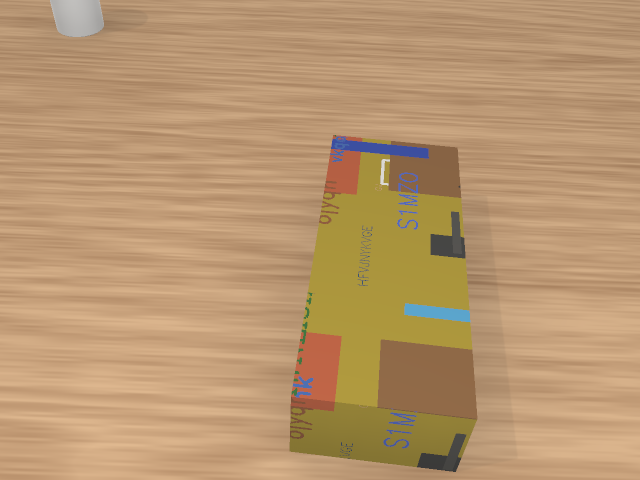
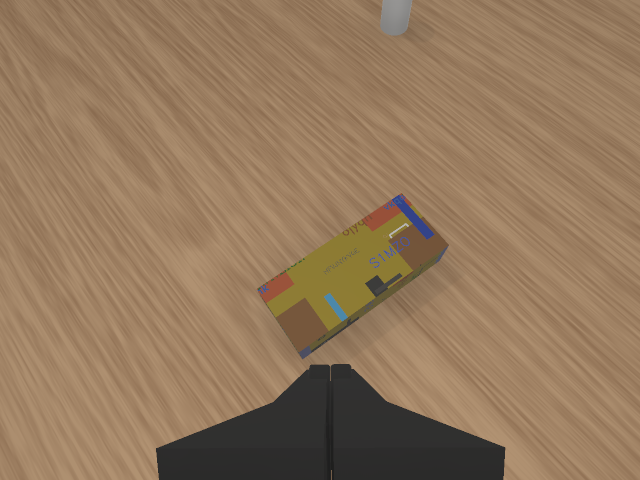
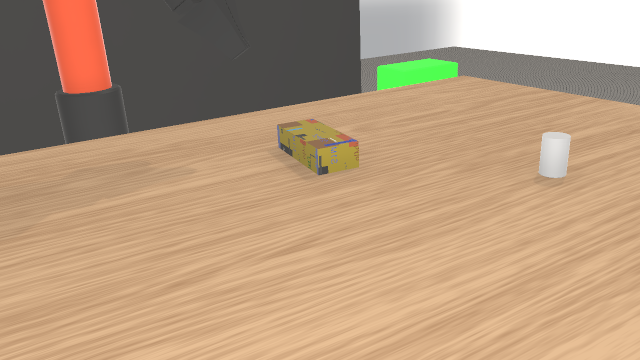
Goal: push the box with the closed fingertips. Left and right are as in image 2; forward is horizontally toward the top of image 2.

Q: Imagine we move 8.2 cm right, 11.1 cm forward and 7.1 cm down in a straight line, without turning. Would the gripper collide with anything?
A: No
